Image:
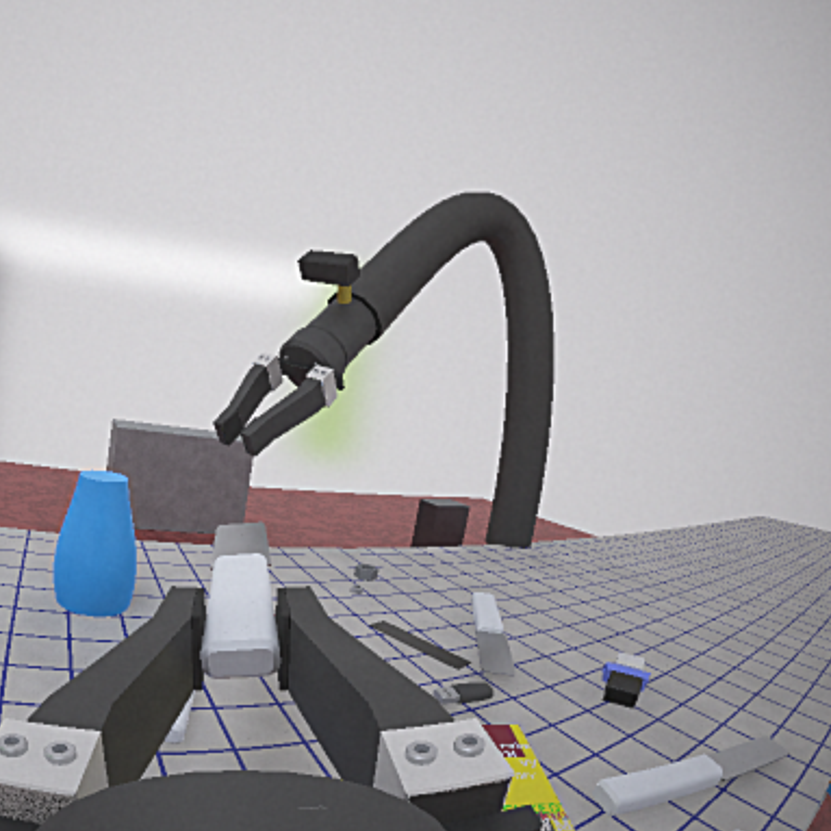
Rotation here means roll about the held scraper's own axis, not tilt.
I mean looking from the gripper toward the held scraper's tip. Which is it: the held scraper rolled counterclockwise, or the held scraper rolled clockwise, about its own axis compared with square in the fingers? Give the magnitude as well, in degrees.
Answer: Counterclockwise, 4°
